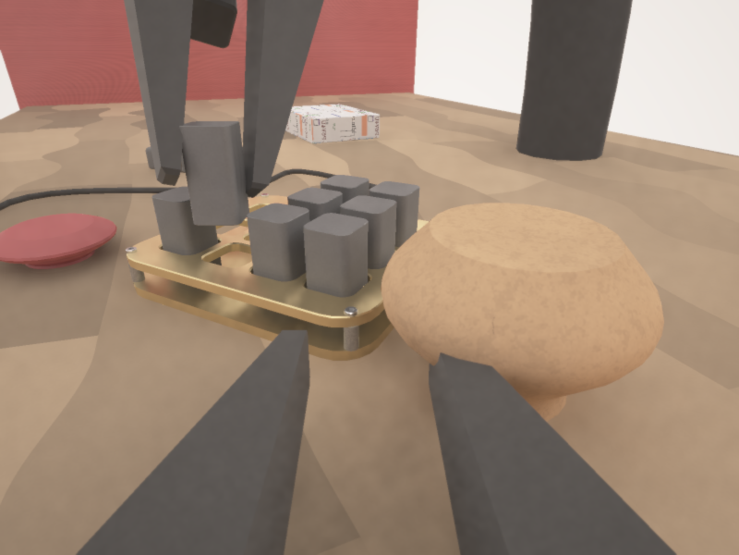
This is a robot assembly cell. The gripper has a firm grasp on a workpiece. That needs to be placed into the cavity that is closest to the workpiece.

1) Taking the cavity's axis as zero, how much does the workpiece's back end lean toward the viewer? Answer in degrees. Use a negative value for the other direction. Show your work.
If it were straight, the workpiece would be seen about 71° from end-on
It's seen about 74° from end-on
Its back end leans 74 - 71 = 3° away from the viewer, so its bottom points toward the viewer
Answer: -3
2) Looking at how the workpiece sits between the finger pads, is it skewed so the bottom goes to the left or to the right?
right
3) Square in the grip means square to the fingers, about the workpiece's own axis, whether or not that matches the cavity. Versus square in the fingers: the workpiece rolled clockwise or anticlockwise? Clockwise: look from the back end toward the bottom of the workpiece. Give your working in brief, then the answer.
Across its bottom, its midline runs from (199, 218) to (245, 218)
Square in the fingers, that would run from (198, 221) to (246, 215)
So it's rolled about 26° clockwise
Answer: clockwise
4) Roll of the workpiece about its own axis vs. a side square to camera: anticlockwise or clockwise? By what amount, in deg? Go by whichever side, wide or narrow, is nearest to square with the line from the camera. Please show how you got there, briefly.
Across its bottom, its midline runs from (199, 218) to (245, 218)
Square to the camera, that would run from (198, 221) to (246, 216)
So it's rolled about 19° clockwise
Answer: clockwise, 19°
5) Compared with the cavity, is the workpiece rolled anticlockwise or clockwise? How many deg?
anticlockwise, 27°
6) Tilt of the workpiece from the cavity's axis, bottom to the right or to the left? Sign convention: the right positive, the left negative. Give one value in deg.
0
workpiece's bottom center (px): (222, 218)
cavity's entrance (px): (234, 254)
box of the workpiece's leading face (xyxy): [191, 212, 251, 225]
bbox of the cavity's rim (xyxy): [197, 241, 269, 268]
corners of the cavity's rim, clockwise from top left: (197, 258), (232, 241), (269, 250), (236, 268)
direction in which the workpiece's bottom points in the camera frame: [0.01, 0.91, 0.41]
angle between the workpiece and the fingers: 30°
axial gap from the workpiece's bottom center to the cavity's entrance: 16.0 mm
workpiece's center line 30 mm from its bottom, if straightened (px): (210, 136)
